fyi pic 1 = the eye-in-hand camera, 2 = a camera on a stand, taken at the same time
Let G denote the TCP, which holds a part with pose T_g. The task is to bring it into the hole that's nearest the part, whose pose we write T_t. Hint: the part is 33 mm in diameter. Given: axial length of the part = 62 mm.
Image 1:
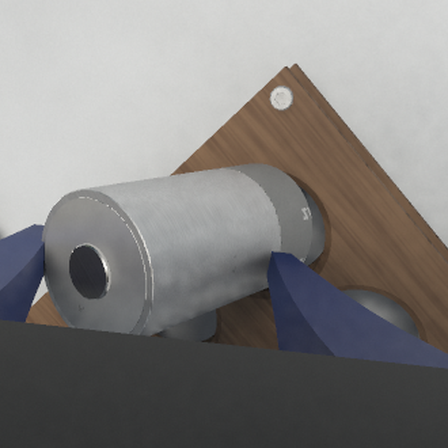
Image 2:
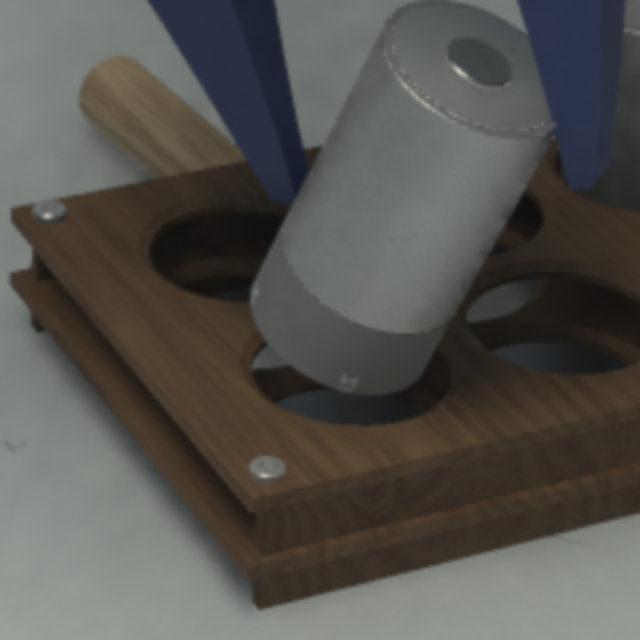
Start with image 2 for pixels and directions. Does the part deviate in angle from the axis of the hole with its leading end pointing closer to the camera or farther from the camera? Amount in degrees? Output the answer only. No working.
farther, 9°

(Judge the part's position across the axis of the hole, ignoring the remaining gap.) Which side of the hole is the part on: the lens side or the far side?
the lens side

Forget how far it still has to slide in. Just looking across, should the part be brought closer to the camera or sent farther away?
farther away

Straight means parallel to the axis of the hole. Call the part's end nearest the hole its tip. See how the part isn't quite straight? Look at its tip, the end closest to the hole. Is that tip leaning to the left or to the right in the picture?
Left

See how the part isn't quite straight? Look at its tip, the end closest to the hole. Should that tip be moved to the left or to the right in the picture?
Right
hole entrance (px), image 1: (262, 236)
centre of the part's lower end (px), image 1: (258, 225)
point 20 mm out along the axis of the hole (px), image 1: (245, 257)
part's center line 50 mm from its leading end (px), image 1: (129, 261)
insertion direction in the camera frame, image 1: [0.33, -0.37, 0.87]
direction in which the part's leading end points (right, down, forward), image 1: [0.64, -0.24, 0.73]
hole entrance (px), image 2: (352, 364)
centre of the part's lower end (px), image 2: (338, 326)
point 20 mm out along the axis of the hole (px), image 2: (359, 266)
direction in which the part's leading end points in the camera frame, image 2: [-0.37, 0.66, 0.66]
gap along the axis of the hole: 11 mm
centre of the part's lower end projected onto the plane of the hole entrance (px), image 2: (335, 381)
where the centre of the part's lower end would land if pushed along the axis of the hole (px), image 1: (267, 214)

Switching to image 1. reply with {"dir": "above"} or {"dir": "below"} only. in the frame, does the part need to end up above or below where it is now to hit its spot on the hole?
{"dir": "below"}

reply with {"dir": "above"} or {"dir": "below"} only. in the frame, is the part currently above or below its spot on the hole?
{"dir": "above"}

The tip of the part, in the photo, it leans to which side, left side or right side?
right
